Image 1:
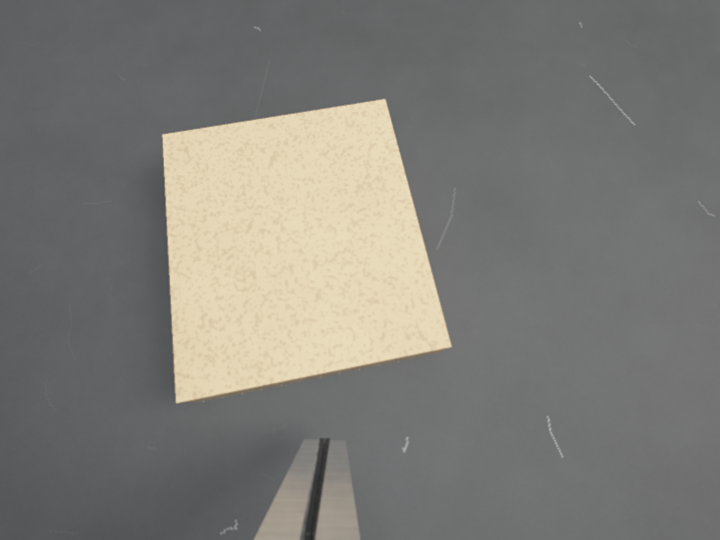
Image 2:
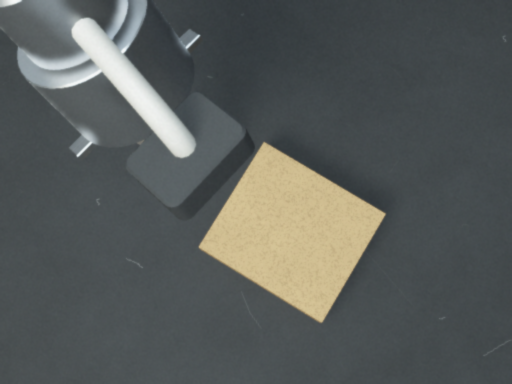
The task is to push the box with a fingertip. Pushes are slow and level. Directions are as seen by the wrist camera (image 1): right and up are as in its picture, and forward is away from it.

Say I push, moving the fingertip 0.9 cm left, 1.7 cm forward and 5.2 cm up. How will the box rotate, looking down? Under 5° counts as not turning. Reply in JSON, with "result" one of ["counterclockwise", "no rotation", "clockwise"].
{"result": "no rotation"}

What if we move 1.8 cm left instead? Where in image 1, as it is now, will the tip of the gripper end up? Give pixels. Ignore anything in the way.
[269, 444]

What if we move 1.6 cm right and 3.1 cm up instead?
[374, 345]

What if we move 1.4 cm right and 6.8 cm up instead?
[367, 229]

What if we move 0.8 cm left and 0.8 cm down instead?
[301, 468]
